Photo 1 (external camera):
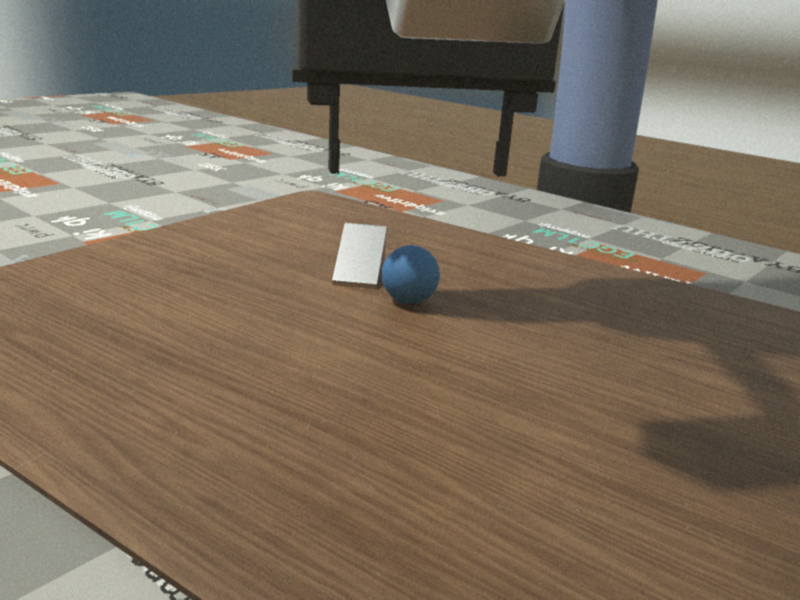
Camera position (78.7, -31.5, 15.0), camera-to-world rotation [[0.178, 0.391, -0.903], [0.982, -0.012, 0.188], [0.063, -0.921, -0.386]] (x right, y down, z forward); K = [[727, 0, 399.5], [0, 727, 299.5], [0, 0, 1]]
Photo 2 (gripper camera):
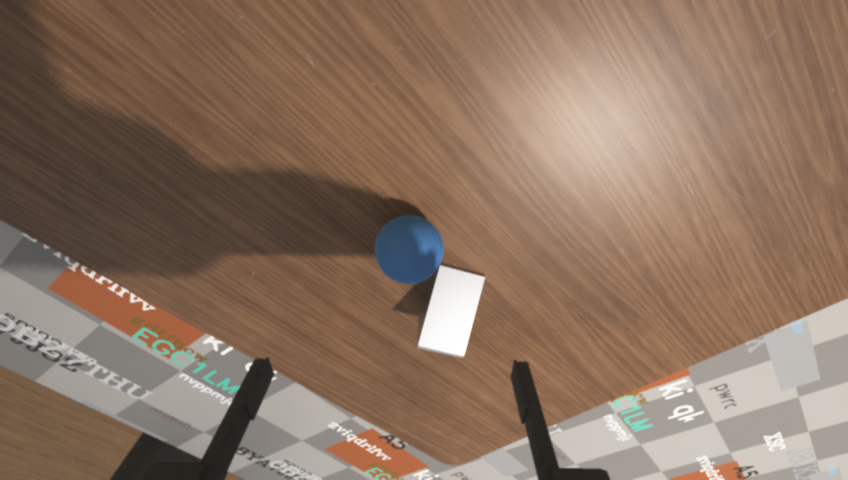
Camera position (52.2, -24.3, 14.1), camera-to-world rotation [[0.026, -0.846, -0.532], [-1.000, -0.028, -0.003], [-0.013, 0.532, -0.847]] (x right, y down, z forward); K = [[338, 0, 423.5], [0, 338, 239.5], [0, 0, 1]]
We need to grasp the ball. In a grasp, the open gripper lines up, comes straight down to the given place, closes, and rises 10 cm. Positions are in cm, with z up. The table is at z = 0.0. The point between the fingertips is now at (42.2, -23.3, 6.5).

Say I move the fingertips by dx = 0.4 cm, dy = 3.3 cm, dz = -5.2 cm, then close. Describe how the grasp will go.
A finger hits the ball on the way in.

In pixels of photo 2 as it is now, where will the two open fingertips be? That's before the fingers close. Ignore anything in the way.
(243, 265) and (420, 267)

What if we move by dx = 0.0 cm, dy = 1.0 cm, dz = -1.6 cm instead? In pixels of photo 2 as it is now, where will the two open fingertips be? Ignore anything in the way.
(263, 329) and (477, 331)

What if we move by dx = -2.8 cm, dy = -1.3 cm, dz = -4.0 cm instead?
(341, 334) and (511, 335)
